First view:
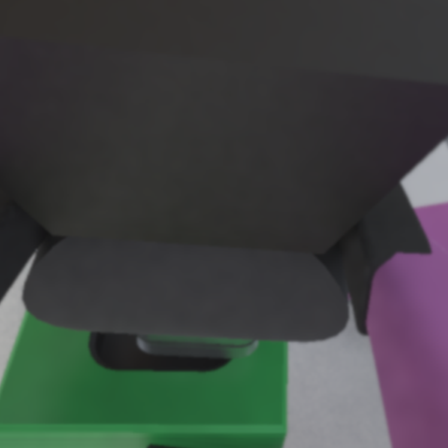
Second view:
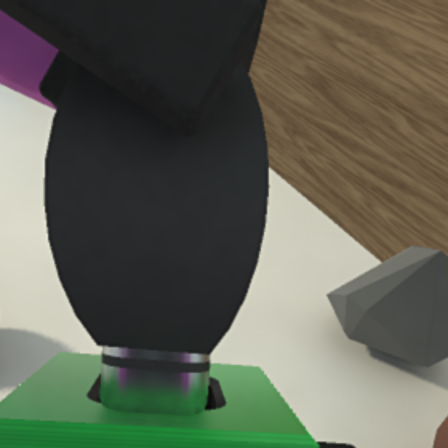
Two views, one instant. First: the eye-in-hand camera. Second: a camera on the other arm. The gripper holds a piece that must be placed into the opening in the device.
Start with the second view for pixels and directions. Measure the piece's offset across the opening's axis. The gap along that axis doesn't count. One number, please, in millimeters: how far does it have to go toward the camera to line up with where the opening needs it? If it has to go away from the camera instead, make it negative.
-5.9 mm

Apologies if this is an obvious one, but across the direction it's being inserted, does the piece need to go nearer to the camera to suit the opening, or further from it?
further

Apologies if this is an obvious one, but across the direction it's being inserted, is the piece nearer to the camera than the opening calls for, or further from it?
nearer
